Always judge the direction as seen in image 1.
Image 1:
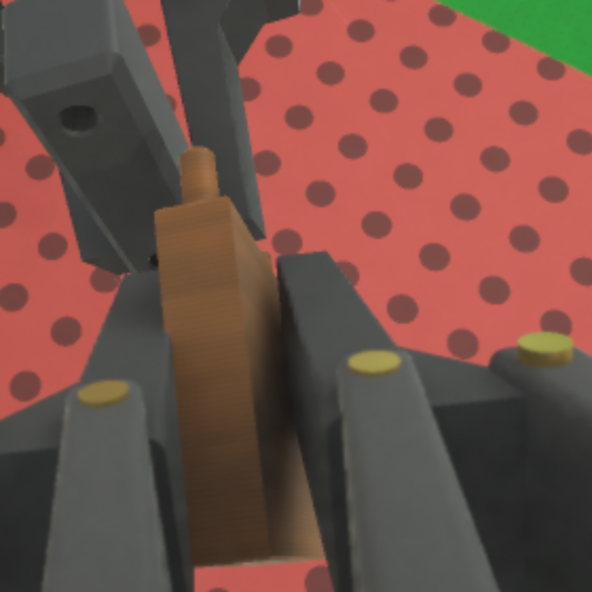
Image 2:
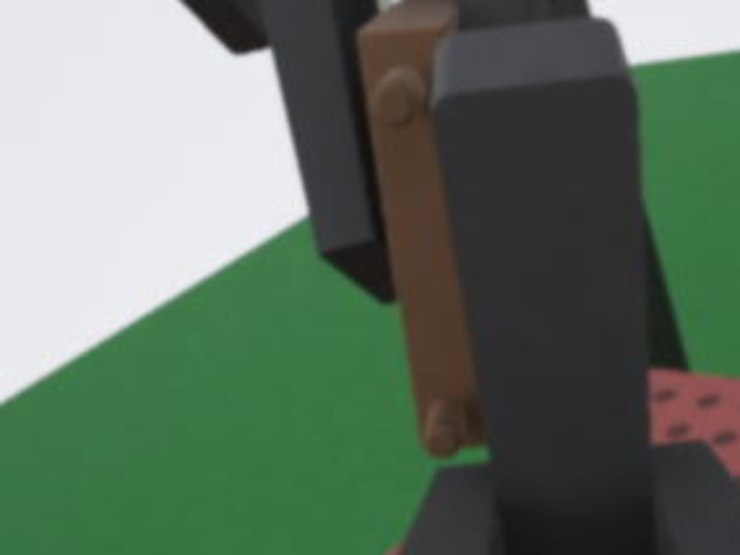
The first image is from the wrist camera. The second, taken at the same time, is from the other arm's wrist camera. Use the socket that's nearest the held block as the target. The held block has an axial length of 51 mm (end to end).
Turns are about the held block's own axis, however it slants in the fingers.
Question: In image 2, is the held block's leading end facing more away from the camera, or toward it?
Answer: toward
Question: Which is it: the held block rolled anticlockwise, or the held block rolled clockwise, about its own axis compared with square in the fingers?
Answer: anticlockwise
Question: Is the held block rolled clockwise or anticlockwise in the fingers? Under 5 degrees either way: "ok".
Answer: anticlockwise
